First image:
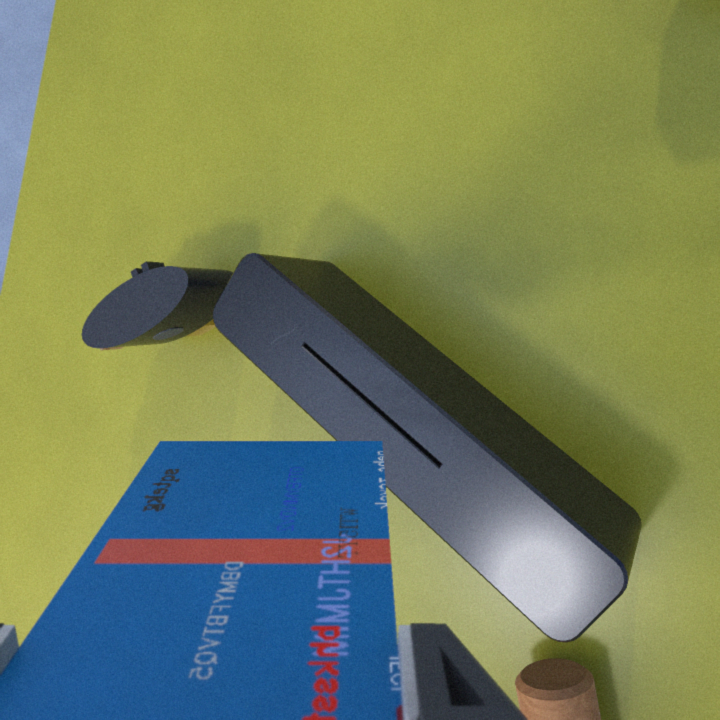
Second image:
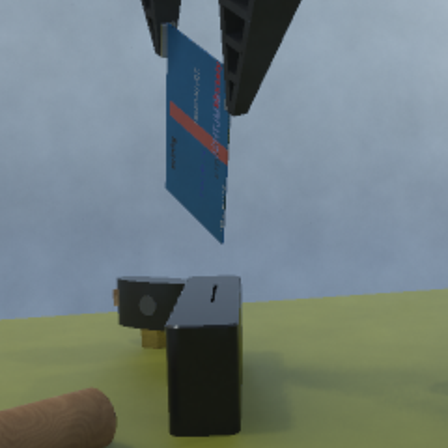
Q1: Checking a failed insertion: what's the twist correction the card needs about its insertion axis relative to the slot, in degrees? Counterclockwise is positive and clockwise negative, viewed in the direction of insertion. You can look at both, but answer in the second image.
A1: -33°
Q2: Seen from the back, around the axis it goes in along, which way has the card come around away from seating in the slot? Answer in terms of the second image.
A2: Counterclockwise
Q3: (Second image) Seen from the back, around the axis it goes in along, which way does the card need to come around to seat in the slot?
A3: Clockwise
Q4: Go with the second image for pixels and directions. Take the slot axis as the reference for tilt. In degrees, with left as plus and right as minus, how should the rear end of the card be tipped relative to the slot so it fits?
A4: +3°
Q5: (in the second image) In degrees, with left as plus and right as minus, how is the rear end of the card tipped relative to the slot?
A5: -3°
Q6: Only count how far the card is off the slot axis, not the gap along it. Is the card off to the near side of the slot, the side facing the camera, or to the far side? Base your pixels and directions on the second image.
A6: far
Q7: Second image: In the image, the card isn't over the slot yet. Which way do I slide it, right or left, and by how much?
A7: Right, 9 mm
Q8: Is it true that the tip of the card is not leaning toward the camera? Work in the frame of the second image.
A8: Yes
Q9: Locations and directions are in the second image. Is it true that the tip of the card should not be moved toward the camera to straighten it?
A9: No
